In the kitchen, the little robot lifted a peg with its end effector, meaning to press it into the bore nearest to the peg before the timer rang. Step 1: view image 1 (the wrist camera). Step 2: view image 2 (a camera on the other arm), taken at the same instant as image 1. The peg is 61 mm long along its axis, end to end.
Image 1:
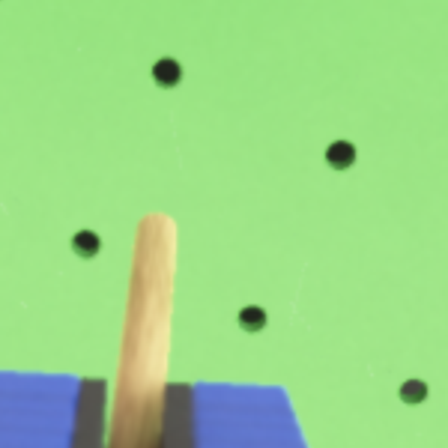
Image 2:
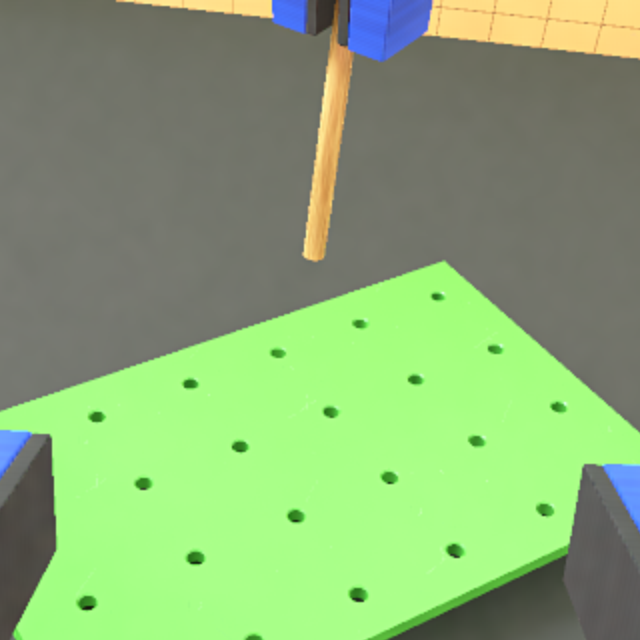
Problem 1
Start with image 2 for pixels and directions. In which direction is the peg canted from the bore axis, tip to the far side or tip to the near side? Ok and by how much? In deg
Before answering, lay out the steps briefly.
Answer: If it were straight, the peg would be seen about 56° from end-on
It's seen about 59° from end-on
Its tail end leans 59 - 56 = 3° to the far side, so its tip points to the near side
=> 3° to the near side
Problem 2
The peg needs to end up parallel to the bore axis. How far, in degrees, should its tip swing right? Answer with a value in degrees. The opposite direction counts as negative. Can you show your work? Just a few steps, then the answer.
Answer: Tip at (313, 254)
30 mm back along its center line: (332, 117)
If it were straight, that would be at (324, 120)
The difference has a component of 8.3 px right
At about 5.27 px/mm, that's 8.3 / 5.27 = 1.6 mm
Its tail end leans asin(1.6 / 30) = 3° that way, so its tip points left
=> +3
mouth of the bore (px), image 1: (166, 74)
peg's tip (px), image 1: (156, 232)
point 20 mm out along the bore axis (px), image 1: (164, 105)
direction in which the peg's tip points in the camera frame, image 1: [0.09, -0.53, 0.85]
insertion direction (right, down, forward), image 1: [0.07, -0.47, 0.88]
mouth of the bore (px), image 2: (296, 515)
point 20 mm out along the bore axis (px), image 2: (300, 462)
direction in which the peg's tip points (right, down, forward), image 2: [-0.08, 0.69, 0.72]
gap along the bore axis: 82.1 mm
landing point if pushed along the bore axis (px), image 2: (293, 517)
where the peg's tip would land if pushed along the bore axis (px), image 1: (166, 66)
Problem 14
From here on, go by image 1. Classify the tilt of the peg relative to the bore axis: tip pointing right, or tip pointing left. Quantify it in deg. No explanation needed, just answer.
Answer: 1° right
